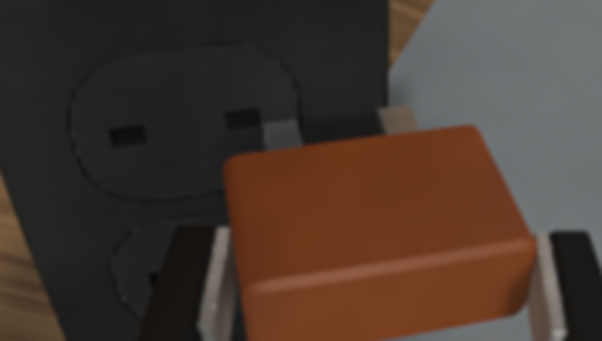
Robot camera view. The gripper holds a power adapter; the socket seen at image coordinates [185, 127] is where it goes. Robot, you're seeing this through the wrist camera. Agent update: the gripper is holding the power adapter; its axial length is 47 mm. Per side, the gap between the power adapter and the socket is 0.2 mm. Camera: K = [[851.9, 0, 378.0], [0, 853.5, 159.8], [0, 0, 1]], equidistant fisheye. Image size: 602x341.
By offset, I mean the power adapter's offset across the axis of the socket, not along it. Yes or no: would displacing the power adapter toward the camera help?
Yes
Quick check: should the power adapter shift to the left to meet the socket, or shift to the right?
It should shift to the left.
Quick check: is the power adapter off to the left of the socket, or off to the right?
It's off to the right.
